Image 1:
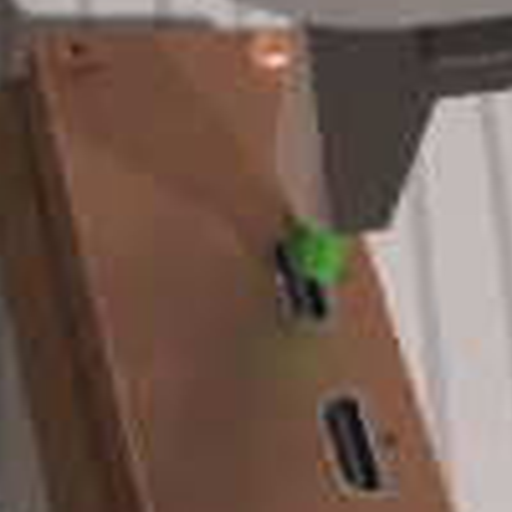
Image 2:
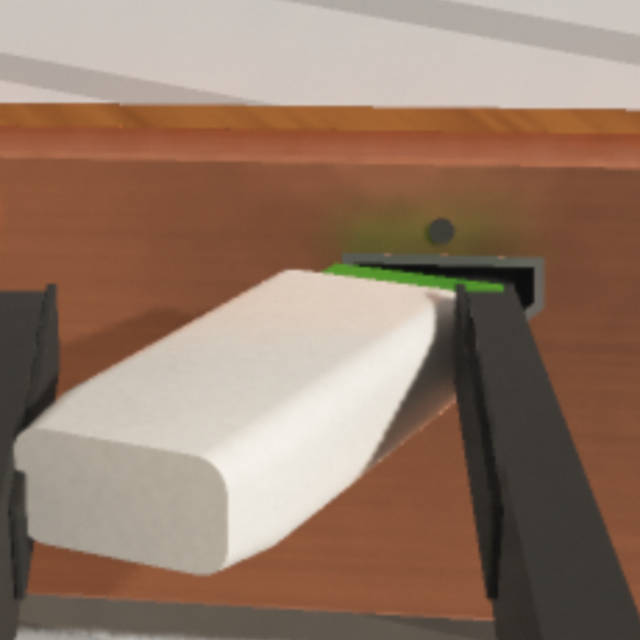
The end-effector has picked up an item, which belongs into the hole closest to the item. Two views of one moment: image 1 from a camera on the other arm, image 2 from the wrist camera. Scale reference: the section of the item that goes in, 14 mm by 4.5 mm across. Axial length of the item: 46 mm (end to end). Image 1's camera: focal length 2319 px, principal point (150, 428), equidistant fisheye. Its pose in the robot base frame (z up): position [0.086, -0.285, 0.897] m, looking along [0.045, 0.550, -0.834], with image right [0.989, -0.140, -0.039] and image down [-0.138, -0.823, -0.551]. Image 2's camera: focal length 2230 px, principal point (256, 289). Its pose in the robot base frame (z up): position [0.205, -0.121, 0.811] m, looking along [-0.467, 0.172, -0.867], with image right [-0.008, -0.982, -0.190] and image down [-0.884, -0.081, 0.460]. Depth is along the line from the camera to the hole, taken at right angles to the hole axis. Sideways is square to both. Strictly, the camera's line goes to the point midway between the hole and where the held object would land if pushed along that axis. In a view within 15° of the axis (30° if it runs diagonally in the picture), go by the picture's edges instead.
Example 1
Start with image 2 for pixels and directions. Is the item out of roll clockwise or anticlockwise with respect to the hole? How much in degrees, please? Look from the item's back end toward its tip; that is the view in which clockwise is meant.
Clockwise, 1 degree

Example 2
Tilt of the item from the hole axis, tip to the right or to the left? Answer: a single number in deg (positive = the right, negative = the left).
+14

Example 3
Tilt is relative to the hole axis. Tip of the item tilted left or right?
Right

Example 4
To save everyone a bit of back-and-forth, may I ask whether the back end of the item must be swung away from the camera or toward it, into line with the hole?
Toward

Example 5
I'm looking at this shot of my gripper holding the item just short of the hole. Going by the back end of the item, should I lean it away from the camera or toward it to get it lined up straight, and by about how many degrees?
Toward the camera, 7°
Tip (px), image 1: (306, 252)
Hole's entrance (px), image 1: (300, 278)
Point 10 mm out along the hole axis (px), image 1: (317, 228)
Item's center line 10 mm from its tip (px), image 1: (317, 188)
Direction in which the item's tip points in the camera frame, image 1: [-0.10, 0.77, 0.63]
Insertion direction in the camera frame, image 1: [-0.17, 0.58, 0.80]
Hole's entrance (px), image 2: (442, 294)
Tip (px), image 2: (419, 301)
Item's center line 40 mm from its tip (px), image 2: (168, 467)
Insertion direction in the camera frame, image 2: [0.20, -0.26, 0.94]
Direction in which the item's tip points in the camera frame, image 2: [0.45, -0.25, 0.85]
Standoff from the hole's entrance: 3.5 mm
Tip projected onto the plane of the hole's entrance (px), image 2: (424, 289)
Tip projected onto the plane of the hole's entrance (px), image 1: (300, 269)
